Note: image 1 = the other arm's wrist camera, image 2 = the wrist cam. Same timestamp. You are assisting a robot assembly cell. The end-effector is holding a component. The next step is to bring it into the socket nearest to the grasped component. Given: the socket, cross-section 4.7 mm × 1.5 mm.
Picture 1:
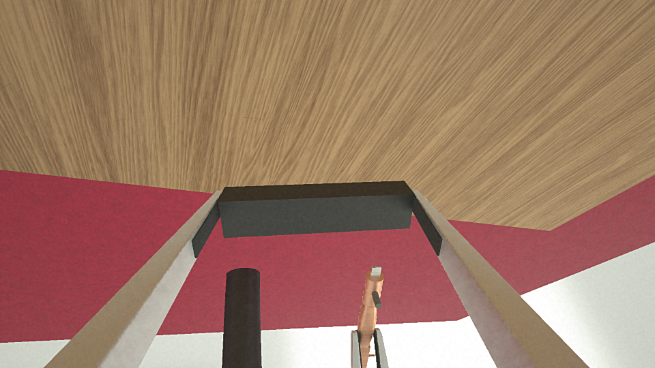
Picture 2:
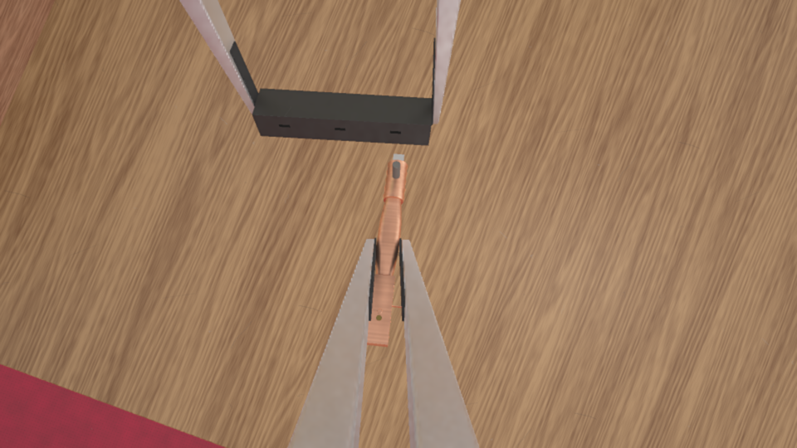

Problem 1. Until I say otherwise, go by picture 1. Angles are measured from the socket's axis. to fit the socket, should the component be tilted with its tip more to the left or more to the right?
left

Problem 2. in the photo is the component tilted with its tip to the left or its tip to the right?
right

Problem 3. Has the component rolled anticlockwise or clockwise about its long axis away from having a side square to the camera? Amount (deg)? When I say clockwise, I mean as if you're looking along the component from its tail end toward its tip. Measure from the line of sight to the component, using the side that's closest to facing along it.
Hard to tell from this view: somewhere between 53° clockwise and 7° clockwise. I'd look again from closer, or from another side.

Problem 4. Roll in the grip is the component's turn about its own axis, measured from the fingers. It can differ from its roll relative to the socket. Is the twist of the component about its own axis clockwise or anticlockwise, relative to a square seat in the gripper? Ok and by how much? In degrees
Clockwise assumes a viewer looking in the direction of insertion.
Unclear from this view: somewhere between 6° clockwise and 27° anticlockwise. A closer look or another angle would help.

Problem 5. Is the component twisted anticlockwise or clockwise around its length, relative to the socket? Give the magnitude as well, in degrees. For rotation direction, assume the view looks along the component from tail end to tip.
Unclear from this view: somewhere between 19° clockwise and 14° anticlockwise. A closer look or another angle would help.

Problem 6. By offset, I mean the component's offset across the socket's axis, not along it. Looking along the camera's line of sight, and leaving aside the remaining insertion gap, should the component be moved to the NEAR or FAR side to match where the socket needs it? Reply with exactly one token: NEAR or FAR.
FAR

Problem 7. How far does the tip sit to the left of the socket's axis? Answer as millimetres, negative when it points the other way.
-4.0

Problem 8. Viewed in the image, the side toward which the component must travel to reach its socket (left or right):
Left
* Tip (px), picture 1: [376, 266]
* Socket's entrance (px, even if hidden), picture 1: [371, 223]
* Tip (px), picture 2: [398, 154]
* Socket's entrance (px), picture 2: [395, 132]
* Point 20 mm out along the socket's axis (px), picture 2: [393, 169]
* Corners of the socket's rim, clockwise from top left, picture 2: [390, 130], [400, 131], [400, 133], [389, 133]
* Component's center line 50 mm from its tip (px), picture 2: [384, 274]
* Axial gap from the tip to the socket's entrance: 18.0 mm
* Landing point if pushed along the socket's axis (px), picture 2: [400, 121]
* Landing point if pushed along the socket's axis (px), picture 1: [380, 231]

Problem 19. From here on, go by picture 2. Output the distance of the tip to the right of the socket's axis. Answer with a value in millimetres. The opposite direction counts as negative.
2.0

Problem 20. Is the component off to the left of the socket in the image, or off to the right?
It's off to the right.
